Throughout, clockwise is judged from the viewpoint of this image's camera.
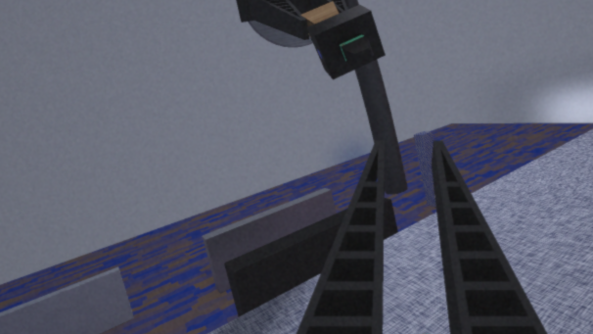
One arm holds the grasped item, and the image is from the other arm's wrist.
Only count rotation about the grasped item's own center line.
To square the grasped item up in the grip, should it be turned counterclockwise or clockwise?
clockwise
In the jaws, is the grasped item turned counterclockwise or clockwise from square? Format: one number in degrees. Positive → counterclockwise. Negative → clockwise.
15
